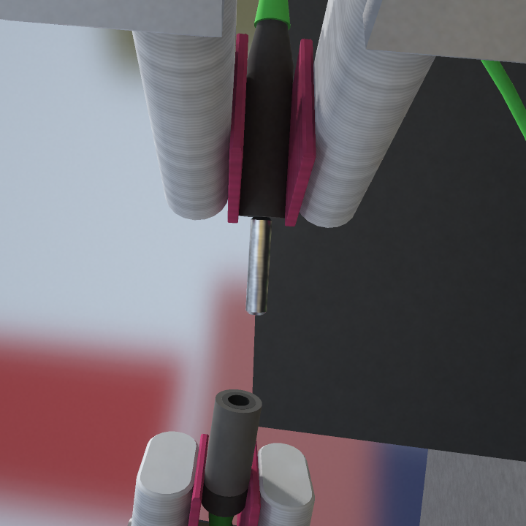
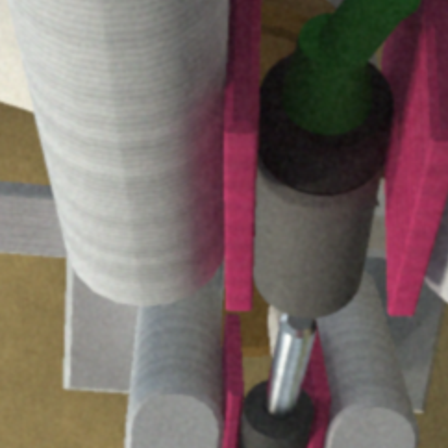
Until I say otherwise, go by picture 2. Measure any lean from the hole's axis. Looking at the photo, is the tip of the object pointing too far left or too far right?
It's pointing too far right.

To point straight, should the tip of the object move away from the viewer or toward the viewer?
toward

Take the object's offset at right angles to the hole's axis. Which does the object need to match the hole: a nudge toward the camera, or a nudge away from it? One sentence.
It needs a nudge toward the camera.

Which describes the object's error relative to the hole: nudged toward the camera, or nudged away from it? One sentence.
It's nudged away from the camera.

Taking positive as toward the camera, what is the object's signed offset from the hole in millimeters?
-6 mm
